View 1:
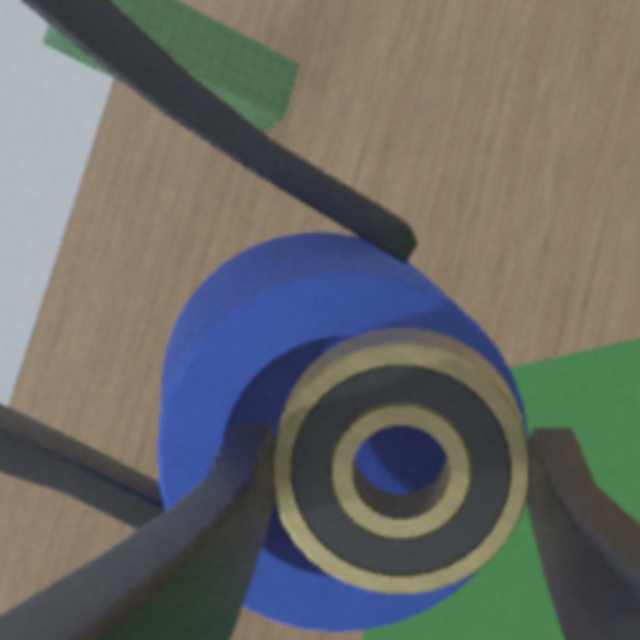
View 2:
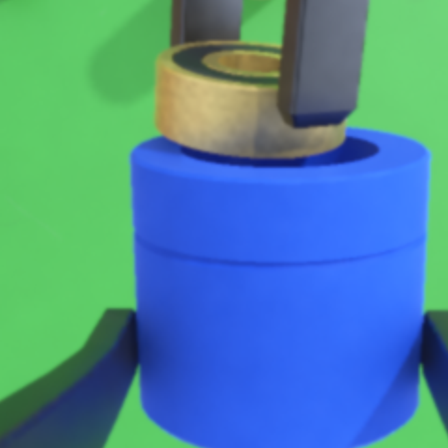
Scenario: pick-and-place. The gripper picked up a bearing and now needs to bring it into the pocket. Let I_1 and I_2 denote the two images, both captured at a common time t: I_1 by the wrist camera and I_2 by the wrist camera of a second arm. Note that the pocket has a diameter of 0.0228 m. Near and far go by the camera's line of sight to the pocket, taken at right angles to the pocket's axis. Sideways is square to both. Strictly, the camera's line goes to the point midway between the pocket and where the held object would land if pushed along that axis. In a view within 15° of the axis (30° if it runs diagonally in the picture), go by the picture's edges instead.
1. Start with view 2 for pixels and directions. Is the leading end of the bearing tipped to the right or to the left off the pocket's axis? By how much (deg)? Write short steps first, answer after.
Leading end at [249, 127]
10 mm back along its center line: [256, 41]
If it were straight, that would be at [249, 39]
The difference has a component of 7.1 px to the right
At about 8.84 px/mm, that's 7.1 / 8.84 = 0.8 mm
Its tail end leans asin(0.8 / 10) = 5° that way, so its leading end points to the left
So: left, 5 degrees

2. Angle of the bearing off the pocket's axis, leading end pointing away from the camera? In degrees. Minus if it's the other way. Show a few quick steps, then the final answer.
If it were straight, the bearing would be seen about 80° from end-on
It's seen about 73° from end-on
Its tail end leans 80 - 73 = 7° nearer to the camera, so its leading end points further from the camera
So: 7

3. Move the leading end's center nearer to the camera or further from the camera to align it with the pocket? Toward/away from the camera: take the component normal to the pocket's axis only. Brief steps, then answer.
View 2: leading end at [249, 127], pocket at [279, 147]
View 1: leading end at [401, 448], pocket at [346, 458]
Let g be the gap along the axis, d the offset away from view 2's camera, and s the offset to the right in view 2
s ≈ -3.5 mm
In view 2 it looks 2.4 mm out along the axis: 0.98 g + 0.18 d = 2.4
In view 1 it looks 1.1 mm out along the axis: 0.28 g + 0.75 d + 0.59 s = 1.1
Solving: g = 1.8 mm, d = 3.5 mm
So: nearer
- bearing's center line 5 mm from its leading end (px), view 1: [401, 464]
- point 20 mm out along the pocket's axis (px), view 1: [374, 525]
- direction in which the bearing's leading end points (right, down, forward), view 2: [-0.08, 0.90, 0.43]
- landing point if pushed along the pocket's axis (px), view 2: [249, 142]
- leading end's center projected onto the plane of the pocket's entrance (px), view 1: [398, 443]
